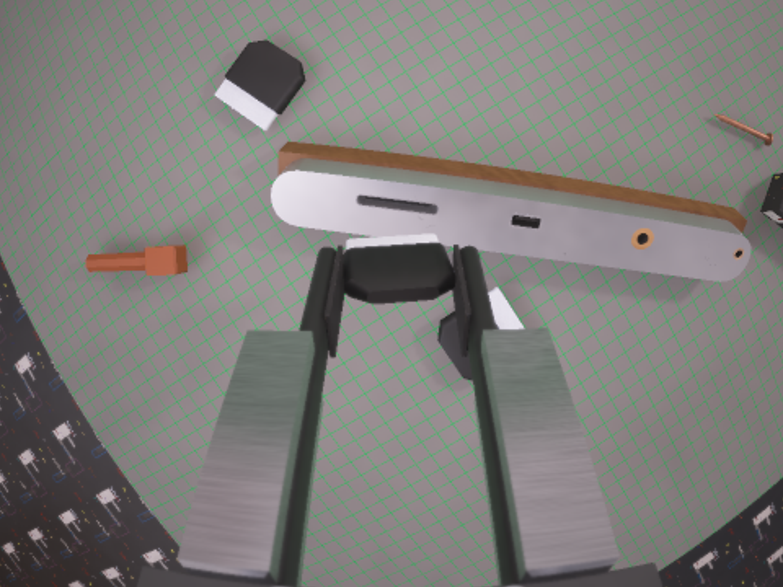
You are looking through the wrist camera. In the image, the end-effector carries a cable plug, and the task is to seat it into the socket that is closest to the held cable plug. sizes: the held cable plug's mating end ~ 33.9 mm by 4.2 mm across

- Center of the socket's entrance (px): x=397, y=204
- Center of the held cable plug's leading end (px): x=391, y=240
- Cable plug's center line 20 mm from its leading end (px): x=397, y=268
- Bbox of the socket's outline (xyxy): [357, 195, 437, 213]
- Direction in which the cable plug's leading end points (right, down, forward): [-0.13, -0.47, 0.87]
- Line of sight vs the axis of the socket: 25°
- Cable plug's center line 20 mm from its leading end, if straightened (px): x=385, y=268
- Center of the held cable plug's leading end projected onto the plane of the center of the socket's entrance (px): x=398, y=210
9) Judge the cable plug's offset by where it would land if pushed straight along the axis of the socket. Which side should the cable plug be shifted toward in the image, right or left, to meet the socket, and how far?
Left, 1.3 mm
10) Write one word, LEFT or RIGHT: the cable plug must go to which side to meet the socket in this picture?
LEFT
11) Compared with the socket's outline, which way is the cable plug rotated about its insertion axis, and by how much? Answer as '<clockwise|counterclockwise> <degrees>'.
counterclockwise 6
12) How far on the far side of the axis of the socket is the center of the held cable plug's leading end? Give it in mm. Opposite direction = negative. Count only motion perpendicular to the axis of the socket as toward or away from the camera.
+2.6
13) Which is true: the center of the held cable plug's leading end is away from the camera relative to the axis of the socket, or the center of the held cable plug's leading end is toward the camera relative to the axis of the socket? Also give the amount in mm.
2.6 mm away
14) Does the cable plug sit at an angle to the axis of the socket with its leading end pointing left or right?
Left
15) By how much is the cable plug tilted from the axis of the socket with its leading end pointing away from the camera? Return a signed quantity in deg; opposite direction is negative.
+3
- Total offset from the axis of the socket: 2.9 mm
